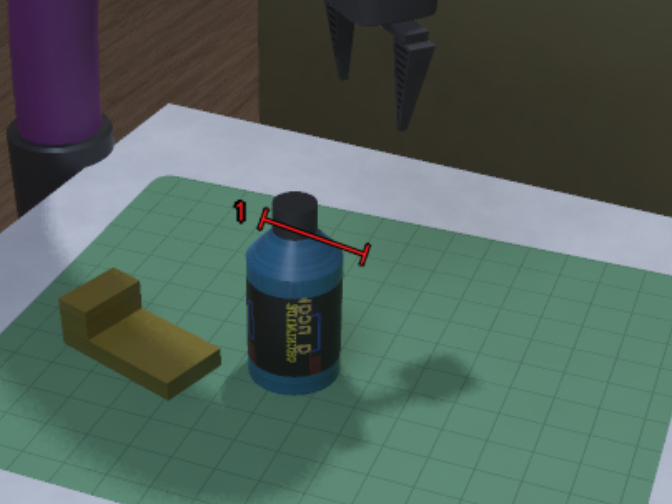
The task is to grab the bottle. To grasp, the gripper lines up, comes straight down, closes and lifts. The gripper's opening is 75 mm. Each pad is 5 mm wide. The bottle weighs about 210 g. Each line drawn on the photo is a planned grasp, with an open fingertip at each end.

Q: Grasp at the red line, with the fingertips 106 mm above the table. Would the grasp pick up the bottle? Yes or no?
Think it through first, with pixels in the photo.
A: Open fingertips: (263, 218) and (364, 254)
Way in: clear.
The fingers overlap it by 20 mm from their tips.
Width at the pads: 29 mm
Once gripped, the pads press on it head-on.
Weight: about 210 g
Center of mass: (294, 302), 0 mm horizontally from the middle of where it's gripped
The pads can hold that.
Answer: Yes
